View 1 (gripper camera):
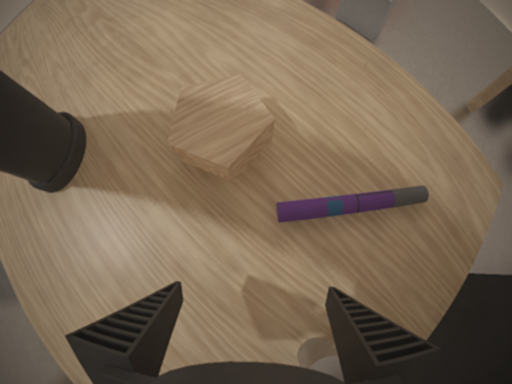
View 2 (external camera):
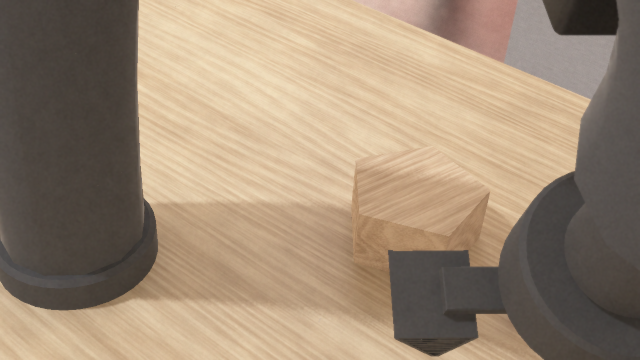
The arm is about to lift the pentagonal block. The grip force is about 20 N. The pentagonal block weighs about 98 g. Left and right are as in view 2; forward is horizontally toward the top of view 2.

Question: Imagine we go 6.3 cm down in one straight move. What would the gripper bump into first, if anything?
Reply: The table
